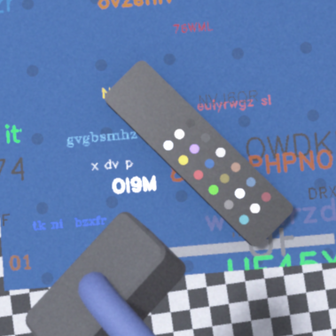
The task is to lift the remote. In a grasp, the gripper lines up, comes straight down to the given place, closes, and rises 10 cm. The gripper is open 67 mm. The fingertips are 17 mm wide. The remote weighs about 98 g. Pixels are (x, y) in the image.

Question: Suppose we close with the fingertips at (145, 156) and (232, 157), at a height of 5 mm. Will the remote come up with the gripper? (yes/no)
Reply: no
